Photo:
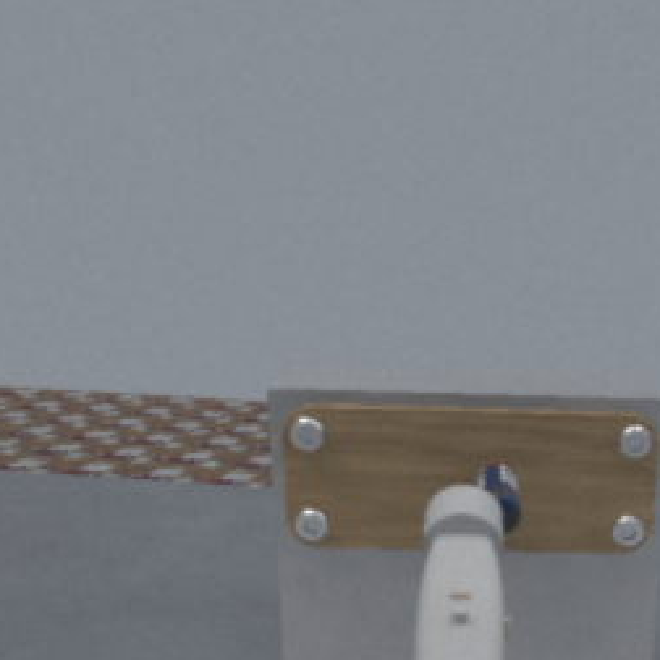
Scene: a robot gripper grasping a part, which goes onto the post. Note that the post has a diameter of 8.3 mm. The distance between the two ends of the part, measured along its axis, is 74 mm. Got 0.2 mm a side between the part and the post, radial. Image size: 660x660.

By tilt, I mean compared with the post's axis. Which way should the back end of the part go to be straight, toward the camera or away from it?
Toward the camera, by 16°.
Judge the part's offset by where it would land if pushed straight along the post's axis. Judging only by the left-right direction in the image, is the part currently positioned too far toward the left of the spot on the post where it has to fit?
Yes
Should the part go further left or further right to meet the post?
right
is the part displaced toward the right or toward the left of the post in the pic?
toward the left
